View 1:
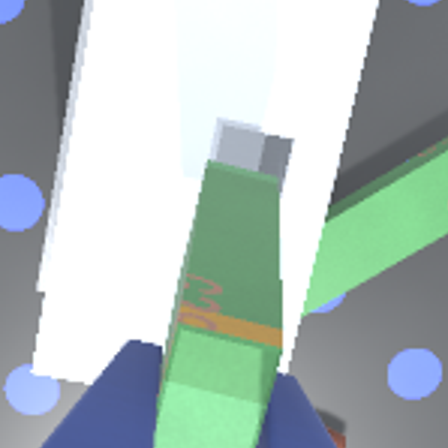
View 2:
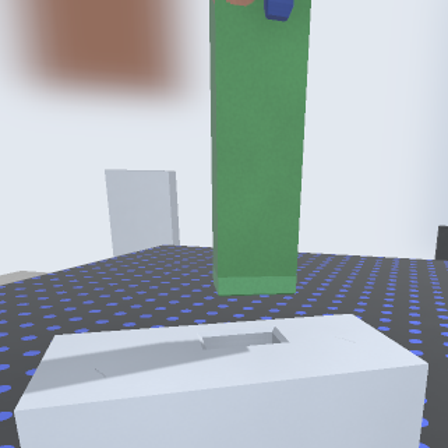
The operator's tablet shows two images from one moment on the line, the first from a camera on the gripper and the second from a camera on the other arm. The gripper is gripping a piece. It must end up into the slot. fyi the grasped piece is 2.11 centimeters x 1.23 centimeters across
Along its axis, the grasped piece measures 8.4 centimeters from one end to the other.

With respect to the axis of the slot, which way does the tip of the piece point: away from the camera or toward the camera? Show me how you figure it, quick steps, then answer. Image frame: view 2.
If it were straight, the piece would be seen about 77° from end-on
It's seen about 74° from end-on
Its back end leans 77 - 74 = 3° toward the camera, so its tip points away from the camera
Final answer: away

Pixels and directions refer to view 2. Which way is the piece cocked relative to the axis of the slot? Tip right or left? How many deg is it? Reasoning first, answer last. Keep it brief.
Tip at (253, 289)
50 mm back along its center line: (257, 89)
If it were straight, that would be at (251, 90)
The difference has a component of 5.2 px right
At about 4.13 px/mm, that's 5.2 / 4.13 = 1.3 mm
Its back end leans asin(1.3 / 50) = 1° that way, so its tip points left
Final answer: left, 1°

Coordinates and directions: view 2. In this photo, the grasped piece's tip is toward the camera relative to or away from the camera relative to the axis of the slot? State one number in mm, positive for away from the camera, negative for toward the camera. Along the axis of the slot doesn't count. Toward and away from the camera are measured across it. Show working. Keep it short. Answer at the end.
View 2: tip at (253, 289), slot at (241, 337)
View 1: tip at (227, 226), slot at (245, 192)
Let g be the gap along the axis, d the offset away from view 2's camera, and s the offset to the right in view 2
s ≈ 3.5 mm
In view 2 it looks 13.3 mm out along the axis: 0.95 g + 0.33 d = 13.3
In view 1 it looks -4.2 mm across the axis (right is positive): 0.81 d - 0.58 s = -4.2
Solving: g = 14.9 mm, d = -2.7 mm
Final answer: -2.7

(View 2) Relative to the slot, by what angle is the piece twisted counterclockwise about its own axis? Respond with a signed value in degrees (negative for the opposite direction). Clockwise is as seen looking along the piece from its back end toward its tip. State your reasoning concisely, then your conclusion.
Across its tip, its midline runs from (217, 290) to (288, 288)
Matched to the slot, that would run from (217, 290) to (287, 288)
So it's rolled about 2° clockwise
Final answer: -2
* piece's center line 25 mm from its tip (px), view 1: (223, 269)
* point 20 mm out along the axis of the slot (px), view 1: (251, 221)
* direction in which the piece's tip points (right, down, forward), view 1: [0.05, -0.39, 0.92]
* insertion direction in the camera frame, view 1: [-0.01, -0.39, 0.92]
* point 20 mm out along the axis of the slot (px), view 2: (240, 269)
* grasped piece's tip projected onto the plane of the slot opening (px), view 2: (254, 339)
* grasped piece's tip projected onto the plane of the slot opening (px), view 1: (224, 204)

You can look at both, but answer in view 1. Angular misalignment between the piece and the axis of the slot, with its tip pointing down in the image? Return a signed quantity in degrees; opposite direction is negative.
0

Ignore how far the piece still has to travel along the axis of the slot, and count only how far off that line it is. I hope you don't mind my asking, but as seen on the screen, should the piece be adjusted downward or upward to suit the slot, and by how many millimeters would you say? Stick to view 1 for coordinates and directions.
Upward, 2.2 mm
